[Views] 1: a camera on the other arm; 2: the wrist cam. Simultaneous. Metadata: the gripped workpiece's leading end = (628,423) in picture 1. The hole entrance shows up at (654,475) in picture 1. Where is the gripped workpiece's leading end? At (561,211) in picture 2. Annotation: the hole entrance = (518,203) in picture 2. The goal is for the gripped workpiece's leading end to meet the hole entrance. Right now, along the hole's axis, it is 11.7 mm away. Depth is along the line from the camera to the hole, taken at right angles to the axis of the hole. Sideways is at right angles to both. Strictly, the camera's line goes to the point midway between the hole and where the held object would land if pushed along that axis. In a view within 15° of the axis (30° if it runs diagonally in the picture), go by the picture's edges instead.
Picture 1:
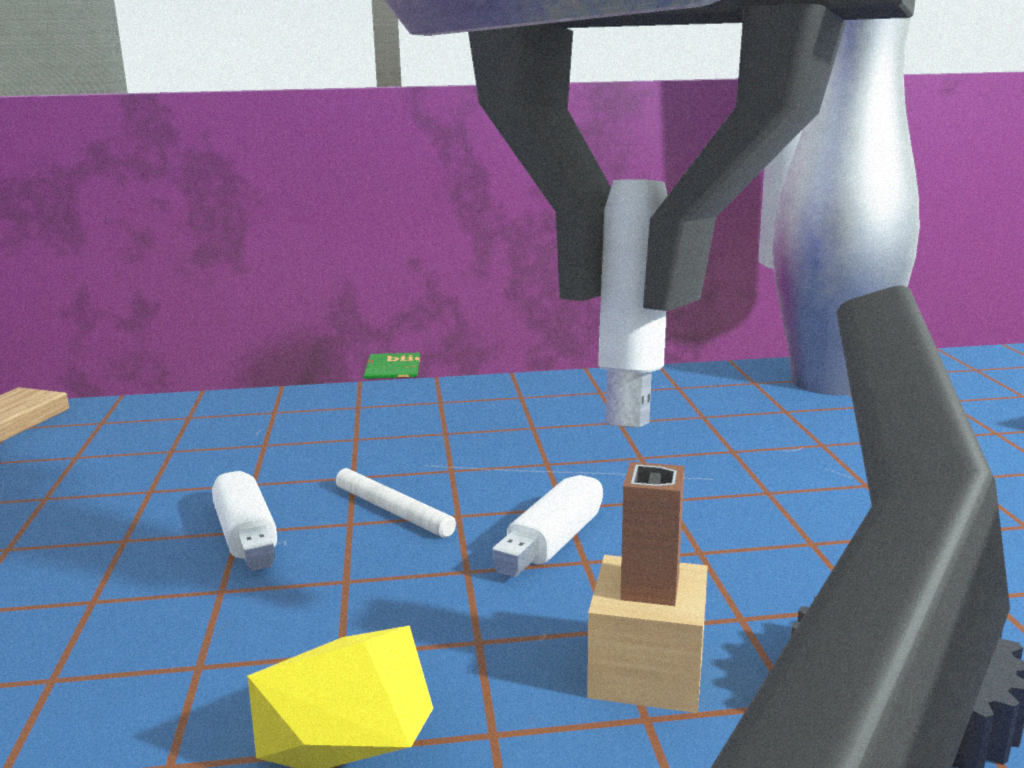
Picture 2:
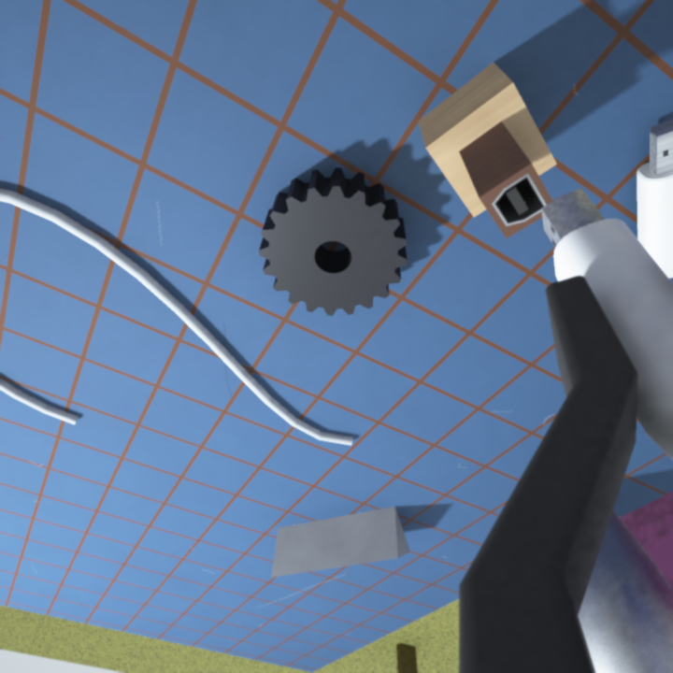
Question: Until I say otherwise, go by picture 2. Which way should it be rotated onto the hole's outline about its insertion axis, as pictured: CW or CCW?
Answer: CCW
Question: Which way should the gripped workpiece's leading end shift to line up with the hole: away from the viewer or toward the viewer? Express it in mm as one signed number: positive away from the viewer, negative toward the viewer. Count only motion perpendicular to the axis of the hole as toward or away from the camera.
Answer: 0
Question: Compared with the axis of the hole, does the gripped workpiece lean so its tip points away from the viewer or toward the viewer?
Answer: toward
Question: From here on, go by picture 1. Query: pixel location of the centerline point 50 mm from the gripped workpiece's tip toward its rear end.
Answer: (638,184)
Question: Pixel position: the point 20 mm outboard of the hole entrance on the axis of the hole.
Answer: (657,388)
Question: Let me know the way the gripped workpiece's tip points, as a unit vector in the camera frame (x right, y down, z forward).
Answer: [-0.03, 0.99, 0.14]
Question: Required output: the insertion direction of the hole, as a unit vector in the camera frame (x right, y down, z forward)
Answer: [0.02, 0.94, 0.33]
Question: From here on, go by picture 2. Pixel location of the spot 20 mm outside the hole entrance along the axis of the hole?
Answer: (545,250)
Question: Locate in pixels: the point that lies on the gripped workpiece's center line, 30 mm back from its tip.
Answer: (640,327)
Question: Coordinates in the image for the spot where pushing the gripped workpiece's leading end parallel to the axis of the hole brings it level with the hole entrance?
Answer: (543,186)
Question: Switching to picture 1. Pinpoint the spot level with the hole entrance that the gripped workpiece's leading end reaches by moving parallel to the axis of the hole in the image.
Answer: (627,473)
